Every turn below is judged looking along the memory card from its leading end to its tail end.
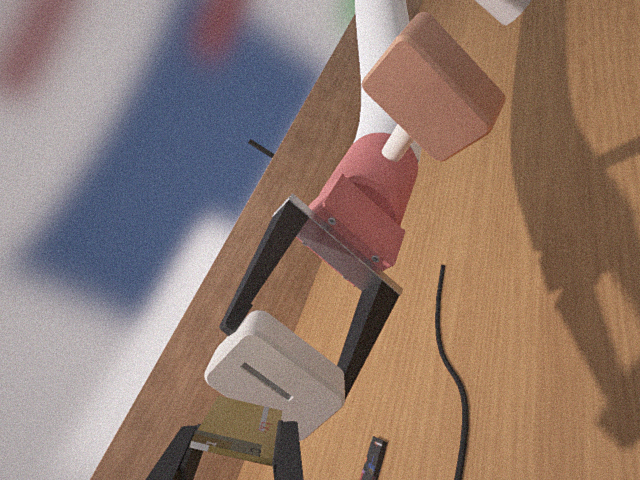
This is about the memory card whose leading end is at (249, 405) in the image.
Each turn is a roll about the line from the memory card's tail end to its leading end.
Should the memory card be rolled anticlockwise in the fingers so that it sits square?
No
